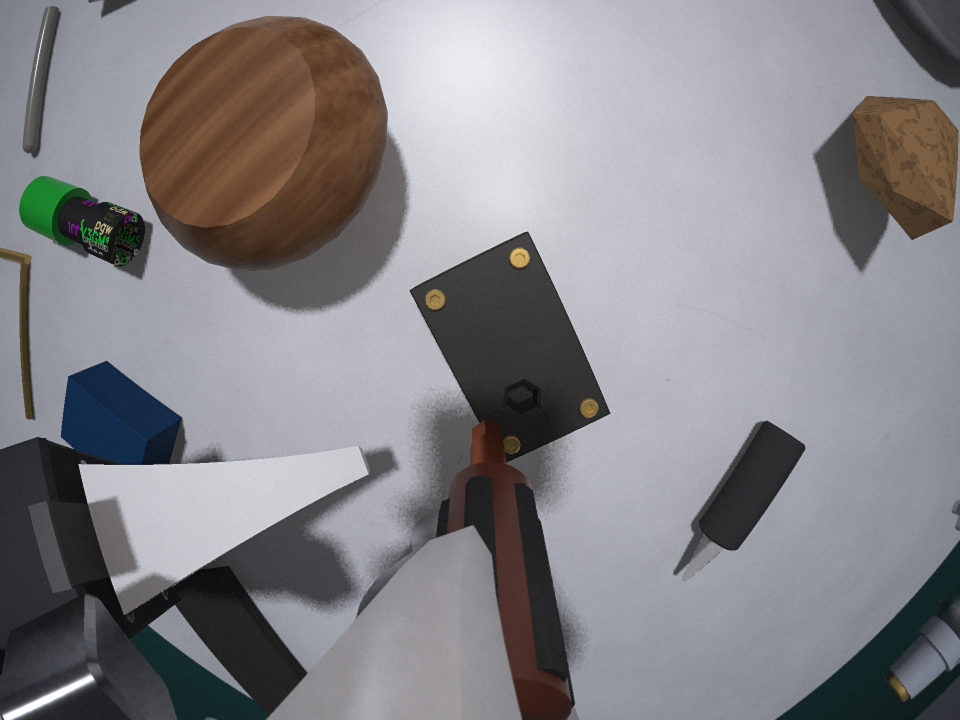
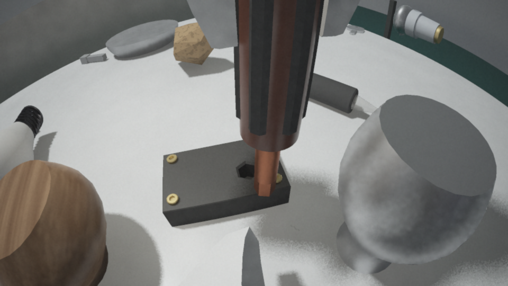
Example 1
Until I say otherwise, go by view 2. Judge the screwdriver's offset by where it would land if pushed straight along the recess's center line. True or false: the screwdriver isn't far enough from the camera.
True
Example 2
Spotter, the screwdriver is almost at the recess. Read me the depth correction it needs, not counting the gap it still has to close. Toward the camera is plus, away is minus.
-13 mm
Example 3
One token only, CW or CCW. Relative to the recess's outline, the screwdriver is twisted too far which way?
CCW
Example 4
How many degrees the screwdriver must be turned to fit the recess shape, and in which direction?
11° clockwise
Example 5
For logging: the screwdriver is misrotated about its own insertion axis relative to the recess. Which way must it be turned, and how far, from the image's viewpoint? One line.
clockwise 11 degrees
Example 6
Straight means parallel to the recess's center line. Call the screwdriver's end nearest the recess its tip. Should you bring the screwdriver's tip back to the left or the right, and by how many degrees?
The right, 3°
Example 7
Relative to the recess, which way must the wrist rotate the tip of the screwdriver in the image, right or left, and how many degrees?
Right, 3 degrees
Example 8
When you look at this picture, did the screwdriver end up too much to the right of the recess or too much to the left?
right
